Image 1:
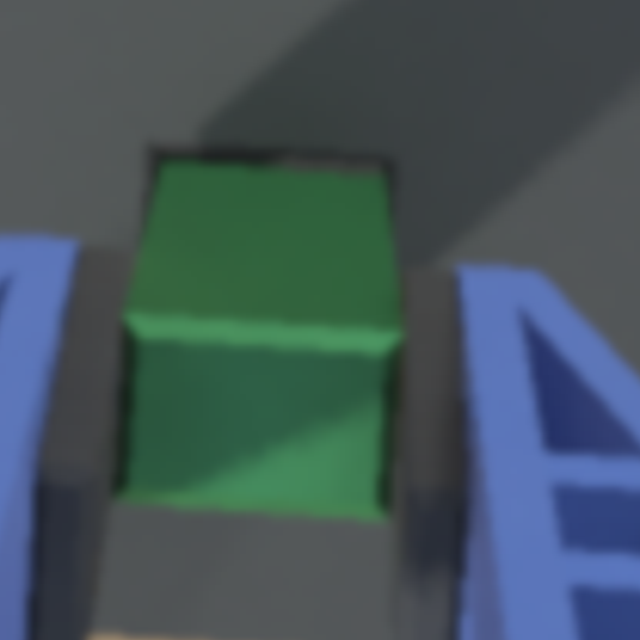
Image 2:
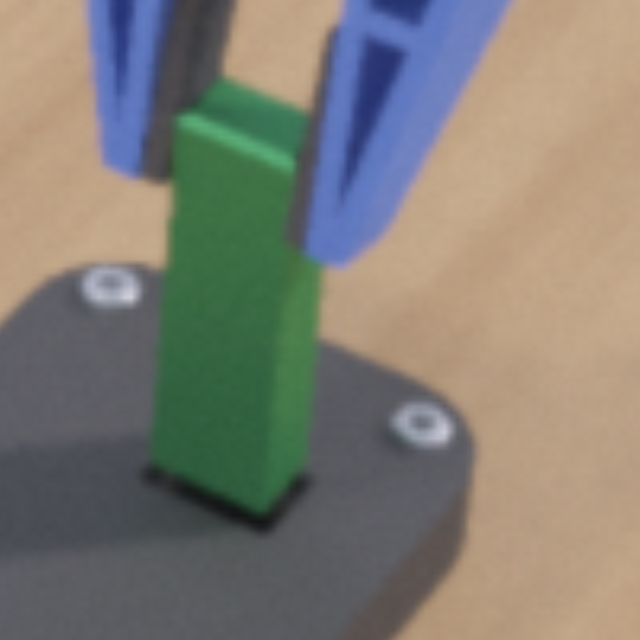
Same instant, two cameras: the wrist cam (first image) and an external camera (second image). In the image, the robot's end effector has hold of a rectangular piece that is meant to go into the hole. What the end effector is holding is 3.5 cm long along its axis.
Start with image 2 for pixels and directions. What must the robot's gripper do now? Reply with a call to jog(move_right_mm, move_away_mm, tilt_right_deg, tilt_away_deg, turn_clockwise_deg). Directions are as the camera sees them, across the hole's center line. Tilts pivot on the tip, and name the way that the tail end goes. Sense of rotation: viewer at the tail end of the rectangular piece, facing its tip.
jog(0.2, 0.0, 0, 0, 0)

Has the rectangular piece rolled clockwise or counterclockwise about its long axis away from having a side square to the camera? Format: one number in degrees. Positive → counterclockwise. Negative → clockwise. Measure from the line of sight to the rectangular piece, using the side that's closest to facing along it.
-26
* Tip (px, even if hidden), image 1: (269, 240)
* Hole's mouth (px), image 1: (266, 237)
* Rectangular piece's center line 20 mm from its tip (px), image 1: (263, 331)
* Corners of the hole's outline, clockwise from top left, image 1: (156, 150), (386, 166), (376, 324), (145, 308)
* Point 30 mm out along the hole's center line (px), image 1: (255, 388)
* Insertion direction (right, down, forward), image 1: [0.00, 0.04, 1.00]
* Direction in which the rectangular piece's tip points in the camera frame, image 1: [0.00, 0.04, 1.00]
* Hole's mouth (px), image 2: (227, 478)
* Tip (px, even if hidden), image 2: (226, 467)
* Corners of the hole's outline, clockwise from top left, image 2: (191, 425), (310, 480), (264, 533), (144, 477)
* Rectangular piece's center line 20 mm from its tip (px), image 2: (244, 273)
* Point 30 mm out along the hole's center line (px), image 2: (255, 181)
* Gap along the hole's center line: 1.1 mm
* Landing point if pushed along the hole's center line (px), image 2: (225, 478)
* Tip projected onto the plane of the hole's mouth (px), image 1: (269, 236)
